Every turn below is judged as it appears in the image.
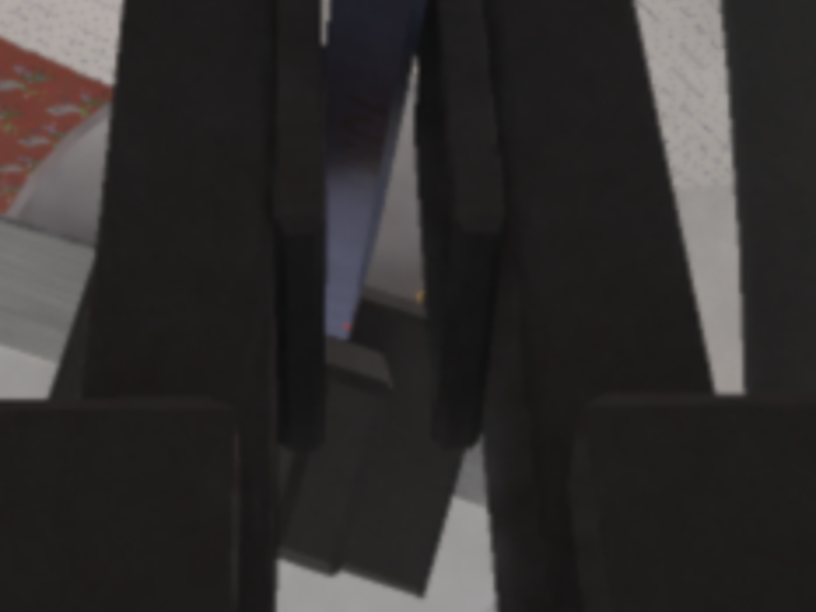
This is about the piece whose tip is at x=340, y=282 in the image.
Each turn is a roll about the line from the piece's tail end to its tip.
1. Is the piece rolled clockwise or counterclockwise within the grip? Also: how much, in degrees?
clockwise, 18 deg
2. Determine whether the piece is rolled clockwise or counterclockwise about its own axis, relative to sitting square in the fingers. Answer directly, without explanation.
clockwise
